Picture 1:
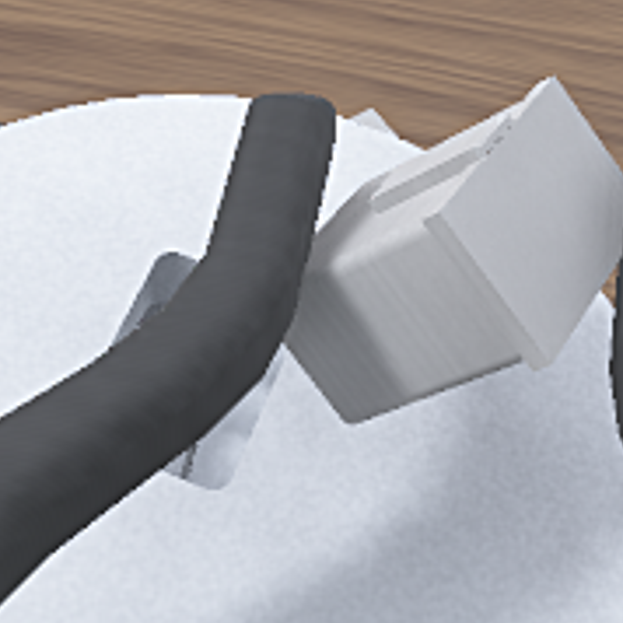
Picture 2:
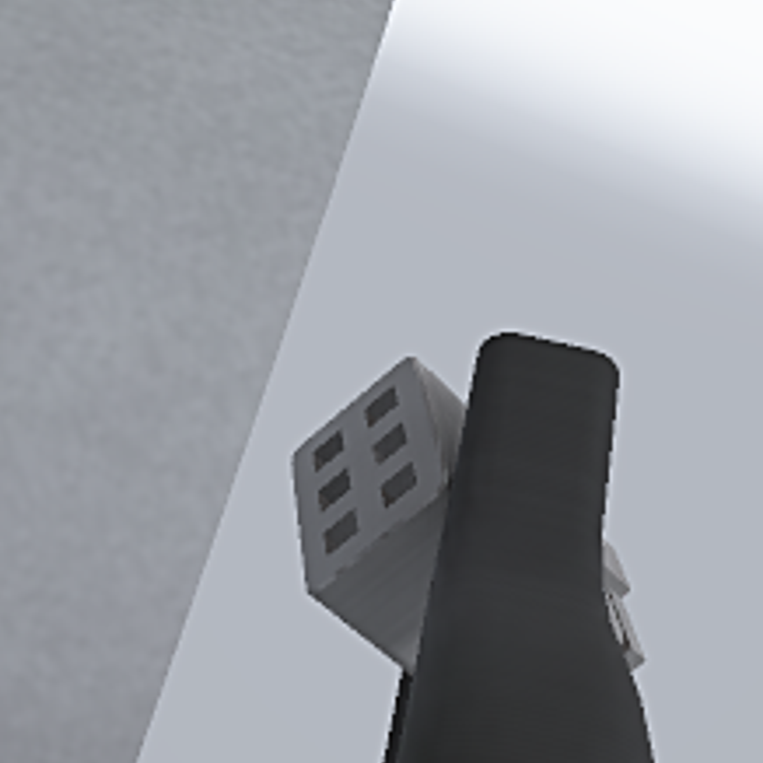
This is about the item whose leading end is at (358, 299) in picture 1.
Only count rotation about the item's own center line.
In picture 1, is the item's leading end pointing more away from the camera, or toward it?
away
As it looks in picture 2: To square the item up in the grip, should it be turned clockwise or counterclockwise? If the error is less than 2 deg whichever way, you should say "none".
clockwise
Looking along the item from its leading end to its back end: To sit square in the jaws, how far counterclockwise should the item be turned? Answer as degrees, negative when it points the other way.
-26
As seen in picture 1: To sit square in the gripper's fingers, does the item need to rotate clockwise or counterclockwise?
counterclockwise
